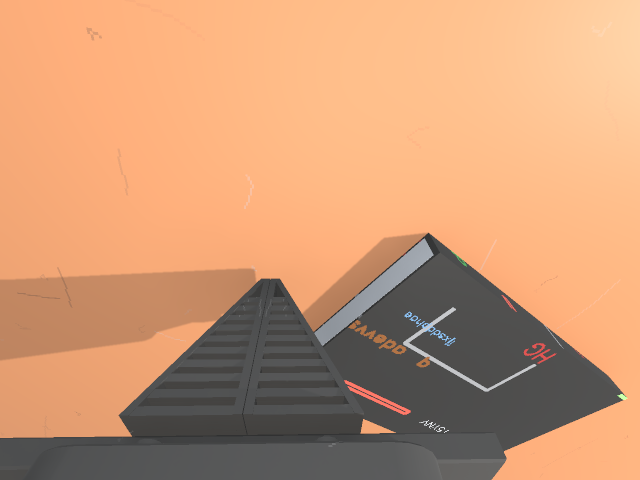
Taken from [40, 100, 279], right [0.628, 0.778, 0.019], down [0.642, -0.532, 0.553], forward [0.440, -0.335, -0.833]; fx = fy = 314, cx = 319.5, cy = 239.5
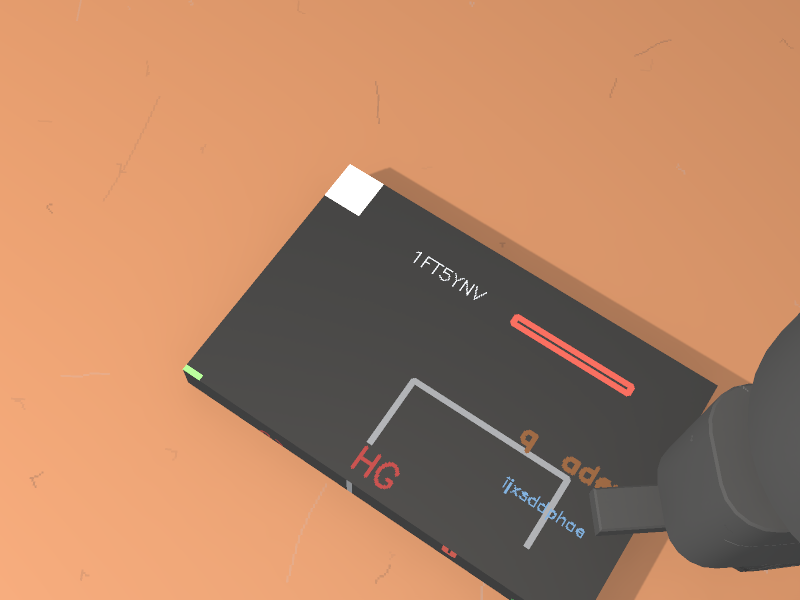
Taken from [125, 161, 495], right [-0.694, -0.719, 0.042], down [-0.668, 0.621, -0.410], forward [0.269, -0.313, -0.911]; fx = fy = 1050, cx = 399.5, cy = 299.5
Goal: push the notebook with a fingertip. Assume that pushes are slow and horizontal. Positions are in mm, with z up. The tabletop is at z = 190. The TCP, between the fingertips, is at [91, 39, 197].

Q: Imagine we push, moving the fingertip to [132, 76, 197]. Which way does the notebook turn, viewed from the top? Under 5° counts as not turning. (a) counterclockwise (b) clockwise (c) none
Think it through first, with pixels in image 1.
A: The push goes from [272, 297] to [421, 312].
In image 1, it goes mostly right.
The center of mass is at [455, 379].
The push's line passes above the center of mass.
Pushing right, above the center of mass, turns it clockwise.
Answer: b
